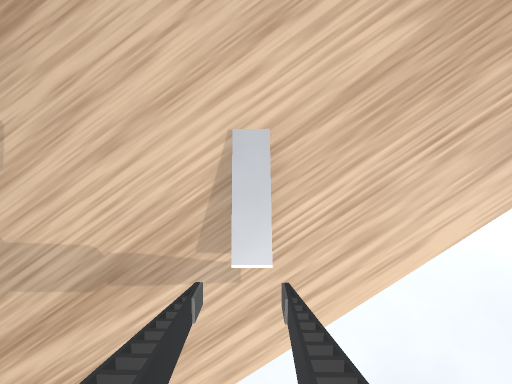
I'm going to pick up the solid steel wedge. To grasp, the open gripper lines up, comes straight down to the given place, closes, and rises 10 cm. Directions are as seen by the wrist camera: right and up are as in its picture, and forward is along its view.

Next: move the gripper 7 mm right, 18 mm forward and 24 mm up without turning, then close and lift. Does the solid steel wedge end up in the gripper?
Yes

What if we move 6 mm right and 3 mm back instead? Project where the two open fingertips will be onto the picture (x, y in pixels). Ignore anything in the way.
[211, 295] and [291, 295]

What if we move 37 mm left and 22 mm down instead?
[143, 327] and [221, 328]
